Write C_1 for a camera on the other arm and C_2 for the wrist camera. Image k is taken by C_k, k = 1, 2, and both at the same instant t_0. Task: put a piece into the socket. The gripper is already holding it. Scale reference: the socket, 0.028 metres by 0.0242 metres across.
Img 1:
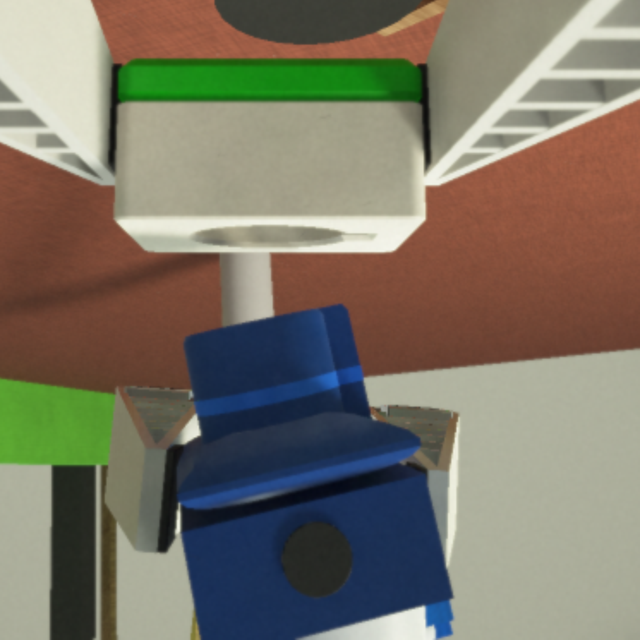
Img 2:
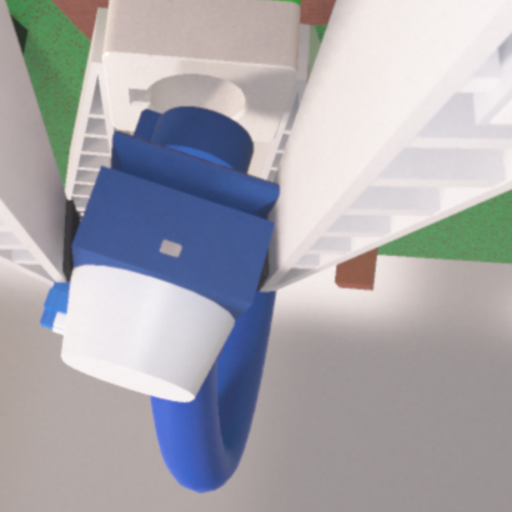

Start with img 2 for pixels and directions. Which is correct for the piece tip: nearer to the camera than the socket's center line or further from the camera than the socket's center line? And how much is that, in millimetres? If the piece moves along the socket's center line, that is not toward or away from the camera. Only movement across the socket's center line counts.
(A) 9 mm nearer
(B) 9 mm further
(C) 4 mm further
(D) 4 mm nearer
A
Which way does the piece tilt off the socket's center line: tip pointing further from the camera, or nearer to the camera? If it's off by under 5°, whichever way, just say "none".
none
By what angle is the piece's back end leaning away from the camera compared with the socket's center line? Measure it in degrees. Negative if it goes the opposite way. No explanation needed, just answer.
-2
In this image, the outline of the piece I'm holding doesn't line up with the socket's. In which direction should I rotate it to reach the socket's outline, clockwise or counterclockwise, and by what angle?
Counterclockwise, 6°.
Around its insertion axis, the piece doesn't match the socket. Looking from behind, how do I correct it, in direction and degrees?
Counter-clockwise by 6°
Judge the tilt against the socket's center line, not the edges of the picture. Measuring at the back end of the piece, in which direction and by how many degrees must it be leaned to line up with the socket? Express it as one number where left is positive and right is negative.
-12°
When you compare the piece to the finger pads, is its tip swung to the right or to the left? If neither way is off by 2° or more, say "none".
right
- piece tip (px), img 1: (252, 322)
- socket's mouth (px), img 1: (269, 237)
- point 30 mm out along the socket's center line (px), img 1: (269, 432)
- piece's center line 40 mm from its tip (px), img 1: (303, 572)
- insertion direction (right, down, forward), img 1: [0.00, -0.98, 0.19]
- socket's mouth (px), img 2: (196, 102)
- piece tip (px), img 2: (206, 134)
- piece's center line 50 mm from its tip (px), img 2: (140, 337)
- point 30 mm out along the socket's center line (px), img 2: (186, 215)
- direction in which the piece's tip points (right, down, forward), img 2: [0.29, -0.92, 0.26]
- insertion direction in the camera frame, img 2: [0.09, -0.97, 0.24]
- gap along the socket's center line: 13 mm
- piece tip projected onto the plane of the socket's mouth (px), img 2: (210, 84)
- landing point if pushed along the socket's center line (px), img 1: (252, 245)
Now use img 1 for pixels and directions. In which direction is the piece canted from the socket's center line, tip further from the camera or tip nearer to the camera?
nearer
